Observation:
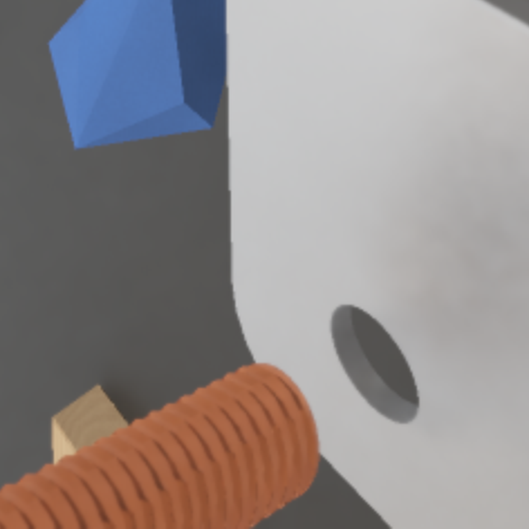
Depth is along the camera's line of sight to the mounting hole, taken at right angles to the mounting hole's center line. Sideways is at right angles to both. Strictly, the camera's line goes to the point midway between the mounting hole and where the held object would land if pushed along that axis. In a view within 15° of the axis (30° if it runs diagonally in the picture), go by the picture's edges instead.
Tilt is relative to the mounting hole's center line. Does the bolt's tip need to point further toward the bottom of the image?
No
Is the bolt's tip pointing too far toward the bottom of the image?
Yes
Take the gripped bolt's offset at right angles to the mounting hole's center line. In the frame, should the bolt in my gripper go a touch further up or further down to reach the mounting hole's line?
down
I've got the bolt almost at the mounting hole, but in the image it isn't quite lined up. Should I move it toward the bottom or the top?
bottom
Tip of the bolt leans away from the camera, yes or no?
Yes
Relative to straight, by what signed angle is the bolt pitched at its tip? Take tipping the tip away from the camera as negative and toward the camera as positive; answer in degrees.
-18°
